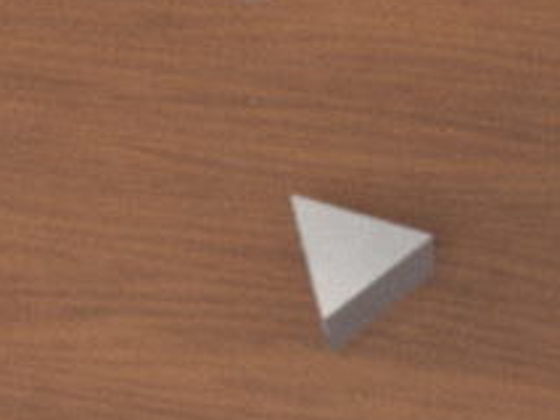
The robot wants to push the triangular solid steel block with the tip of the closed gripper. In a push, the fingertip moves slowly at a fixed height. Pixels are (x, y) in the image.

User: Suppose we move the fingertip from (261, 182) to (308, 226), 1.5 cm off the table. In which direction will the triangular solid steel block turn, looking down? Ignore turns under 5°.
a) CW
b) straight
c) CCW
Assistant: b
